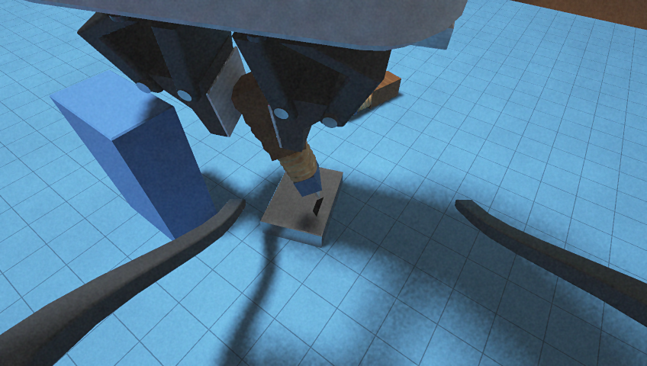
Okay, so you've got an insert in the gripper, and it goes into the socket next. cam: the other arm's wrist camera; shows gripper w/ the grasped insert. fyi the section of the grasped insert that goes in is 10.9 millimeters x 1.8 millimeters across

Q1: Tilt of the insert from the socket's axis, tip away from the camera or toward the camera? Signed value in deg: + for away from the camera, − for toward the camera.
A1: -1
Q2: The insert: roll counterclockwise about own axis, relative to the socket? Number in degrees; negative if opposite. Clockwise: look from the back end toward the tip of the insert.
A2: 22
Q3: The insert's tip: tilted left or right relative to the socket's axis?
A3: right
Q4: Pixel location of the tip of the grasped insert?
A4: (317, 192)
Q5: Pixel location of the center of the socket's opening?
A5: (317, 206)
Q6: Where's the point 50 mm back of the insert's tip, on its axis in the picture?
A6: (271, 115)
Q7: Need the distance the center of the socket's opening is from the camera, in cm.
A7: 16.8 cm
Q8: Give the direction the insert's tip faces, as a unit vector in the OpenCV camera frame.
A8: [0.35, 0.62, 0.70]
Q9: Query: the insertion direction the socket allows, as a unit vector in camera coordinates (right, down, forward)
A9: [-0.02, 0.65, 0.76]
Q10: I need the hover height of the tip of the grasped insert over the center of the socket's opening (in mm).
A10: 12 mm
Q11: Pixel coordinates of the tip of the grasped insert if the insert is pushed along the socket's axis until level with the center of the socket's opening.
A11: (317, 206)
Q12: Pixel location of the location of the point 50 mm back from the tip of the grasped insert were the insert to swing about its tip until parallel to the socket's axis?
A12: (318, 109)
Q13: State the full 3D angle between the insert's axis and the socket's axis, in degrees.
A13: 22°
